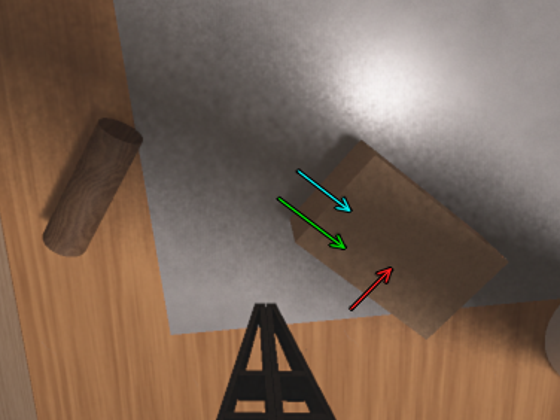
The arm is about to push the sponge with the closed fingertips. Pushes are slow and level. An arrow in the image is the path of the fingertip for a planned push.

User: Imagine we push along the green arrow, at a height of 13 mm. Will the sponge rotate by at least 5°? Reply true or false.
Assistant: true
